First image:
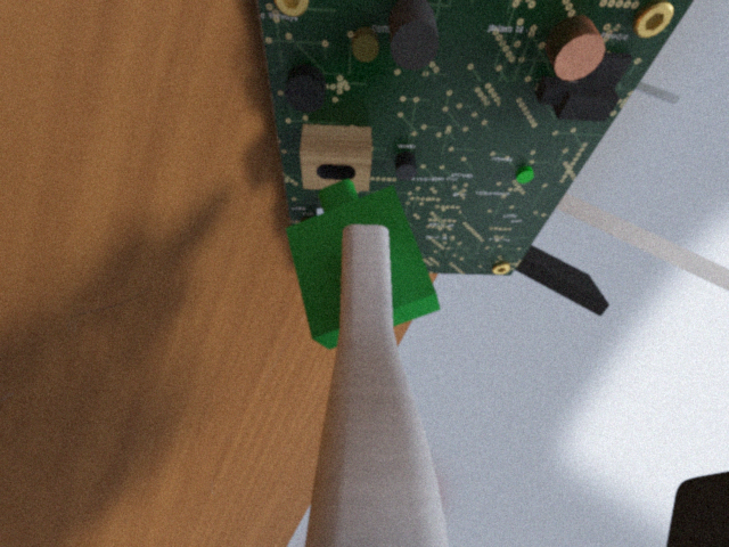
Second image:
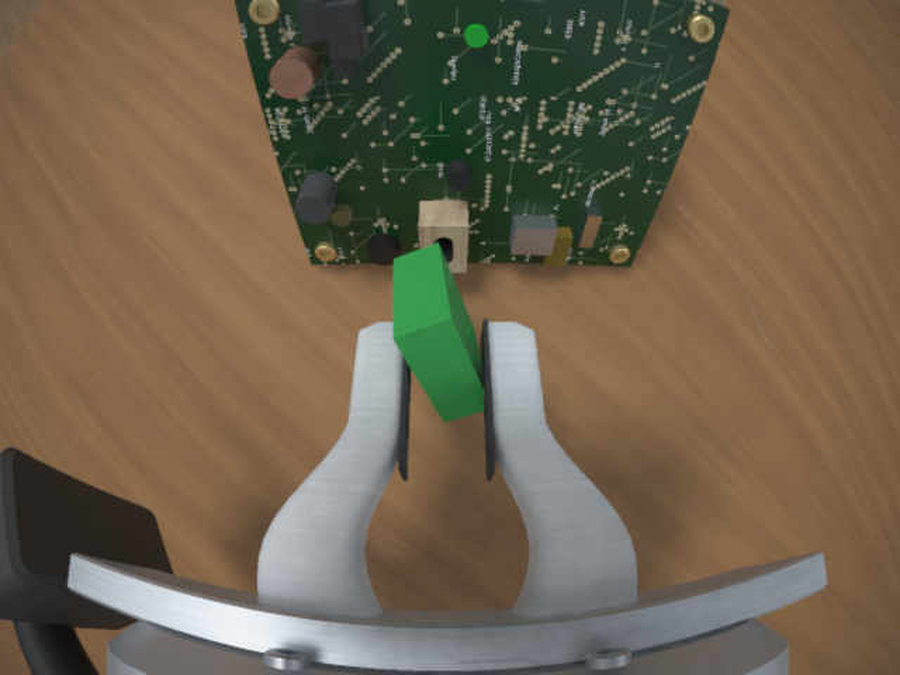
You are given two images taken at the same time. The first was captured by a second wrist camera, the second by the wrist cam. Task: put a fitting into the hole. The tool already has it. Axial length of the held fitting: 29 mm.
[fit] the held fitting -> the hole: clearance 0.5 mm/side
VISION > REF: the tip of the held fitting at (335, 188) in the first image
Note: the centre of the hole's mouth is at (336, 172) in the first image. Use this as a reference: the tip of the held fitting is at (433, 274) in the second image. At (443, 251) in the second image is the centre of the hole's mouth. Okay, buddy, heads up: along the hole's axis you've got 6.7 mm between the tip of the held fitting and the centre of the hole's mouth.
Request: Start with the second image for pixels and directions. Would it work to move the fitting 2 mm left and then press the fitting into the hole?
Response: No. That move goes the wrong way. Tilt the fitting's rear end 5.0° left and 16.3° to the far side, pivoting on its tip. Roll it 18.8° clockwise, as seen from its rear end. Move the fitting 2 mm right. Then slide it straight in.
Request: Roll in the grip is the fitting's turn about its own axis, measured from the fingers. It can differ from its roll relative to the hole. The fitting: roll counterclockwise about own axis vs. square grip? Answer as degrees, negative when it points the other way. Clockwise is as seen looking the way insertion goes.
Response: 19.5
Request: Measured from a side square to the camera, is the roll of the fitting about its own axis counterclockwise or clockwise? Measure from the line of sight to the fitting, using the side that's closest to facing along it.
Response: Counterclockwise
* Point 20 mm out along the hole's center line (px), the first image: (332, 248)
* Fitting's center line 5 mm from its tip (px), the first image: (341, 208)
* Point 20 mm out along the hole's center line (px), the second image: (443, 327)
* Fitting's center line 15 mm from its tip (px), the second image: (439, 319)
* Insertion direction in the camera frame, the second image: [-0.01, -0.84, 0.54]
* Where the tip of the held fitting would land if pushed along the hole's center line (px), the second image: (434, 250)
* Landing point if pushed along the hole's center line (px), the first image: (336, 164)
